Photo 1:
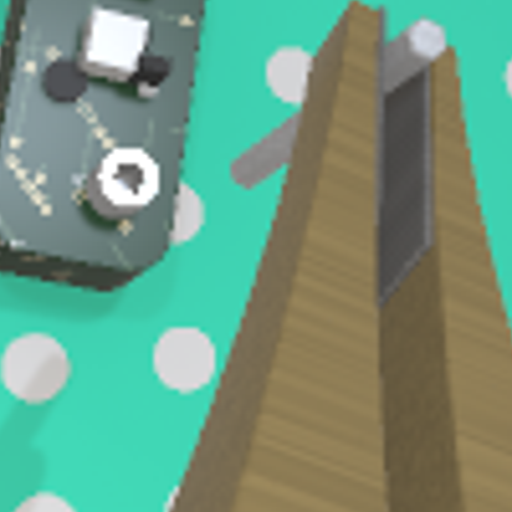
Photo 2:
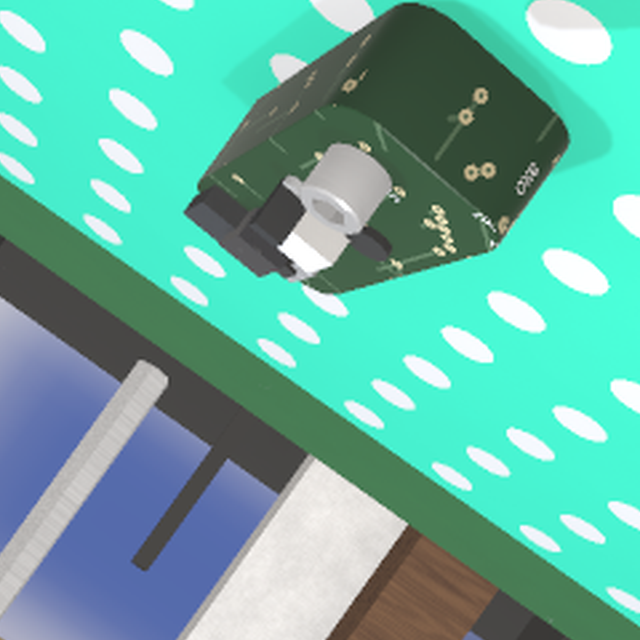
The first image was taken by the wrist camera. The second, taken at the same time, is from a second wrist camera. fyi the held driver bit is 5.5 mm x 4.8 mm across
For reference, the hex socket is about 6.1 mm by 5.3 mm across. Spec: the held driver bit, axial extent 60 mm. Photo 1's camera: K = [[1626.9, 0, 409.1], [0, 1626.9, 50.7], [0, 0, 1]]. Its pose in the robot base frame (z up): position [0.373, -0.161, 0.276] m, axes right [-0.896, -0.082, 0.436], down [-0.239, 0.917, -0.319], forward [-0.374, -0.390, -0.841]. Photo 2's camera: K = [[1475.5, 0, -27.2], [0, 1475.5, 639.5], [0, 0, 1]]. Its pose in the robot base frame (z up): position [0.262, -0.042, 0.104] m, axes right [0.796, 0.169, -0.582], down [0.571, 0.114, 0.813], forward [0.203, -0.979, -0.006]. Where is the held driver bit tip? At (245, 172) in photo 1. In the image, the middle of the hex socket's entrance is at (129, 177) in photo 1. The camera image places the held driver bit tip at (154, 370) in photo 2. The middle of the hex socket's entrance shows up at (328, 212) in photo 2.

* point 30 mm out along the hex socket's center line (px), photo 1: (188, 125)
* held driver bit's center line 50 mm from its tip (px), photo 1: (390, 65)
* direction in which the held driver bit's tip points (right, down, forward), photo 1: [-0.44, 0.32, 0.84]
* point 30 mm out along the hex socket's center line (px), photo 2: (204, 385)
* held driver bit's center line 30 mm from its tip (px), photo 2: (25, 551)
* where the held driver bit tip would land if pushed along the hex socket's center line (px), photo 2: (302, 164)
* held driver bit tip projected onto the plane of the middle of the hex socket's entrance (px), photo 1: (172, 225)

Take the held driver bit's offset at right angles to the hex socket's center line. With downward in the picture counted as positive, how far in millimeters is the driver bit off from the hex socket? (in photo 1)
+7 mm

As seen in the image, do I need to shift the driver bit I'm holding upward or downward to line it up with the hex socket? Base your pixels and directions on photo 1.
upward

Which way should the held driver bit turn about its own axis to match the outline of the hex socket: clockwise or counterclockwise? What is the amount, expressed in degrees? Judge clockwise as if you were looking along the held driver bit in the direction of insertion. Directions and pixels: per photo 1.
Can't tell exactly from this view: somewhere between 13.0° clockwise and 24.0° counterclockwise. I'd look again from closer, or from another side.

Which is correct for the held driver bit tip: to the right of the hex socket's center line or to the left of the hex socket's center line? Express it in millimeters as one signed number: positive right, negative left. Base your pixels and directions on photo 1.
8

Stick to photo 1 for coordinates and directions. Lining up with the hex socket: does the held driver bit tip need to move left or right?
left
